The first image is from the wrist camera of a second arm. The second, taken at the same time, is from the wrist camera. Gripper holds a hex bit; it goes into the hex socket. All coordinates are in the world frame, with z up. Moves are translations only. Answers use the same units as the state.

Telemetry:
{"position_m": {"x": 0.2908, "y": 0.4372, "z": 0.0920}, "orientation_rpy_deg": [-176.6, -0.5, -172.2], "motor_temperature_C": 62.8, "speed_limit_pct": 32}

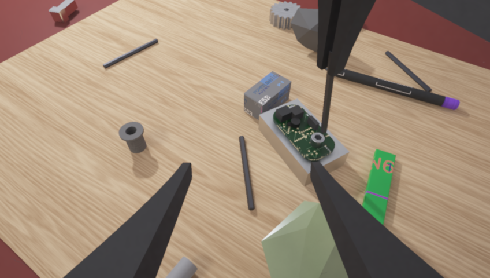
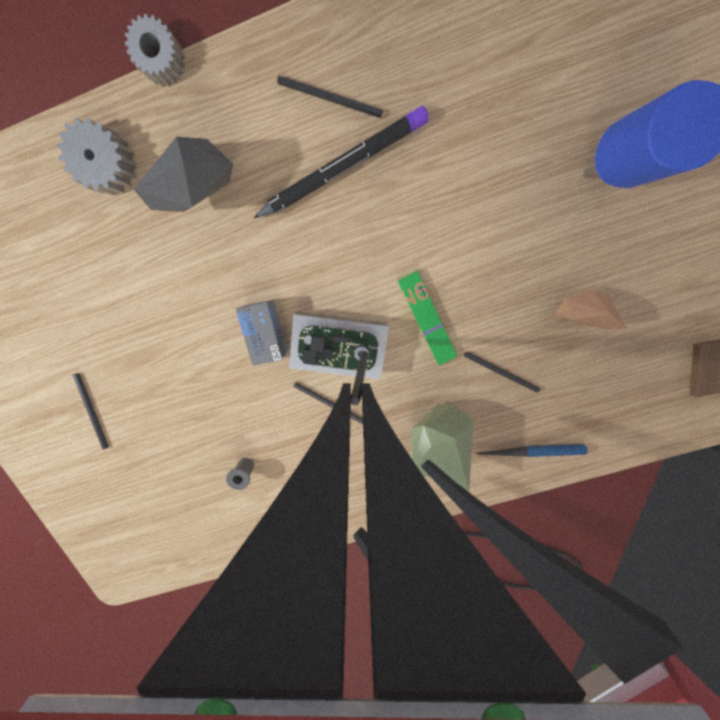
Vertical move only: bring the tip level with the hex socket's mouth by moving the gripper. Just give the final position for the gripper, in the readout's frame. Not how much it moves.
{"x": 0.2908, "y": 0.4372, "z": 0.0847}
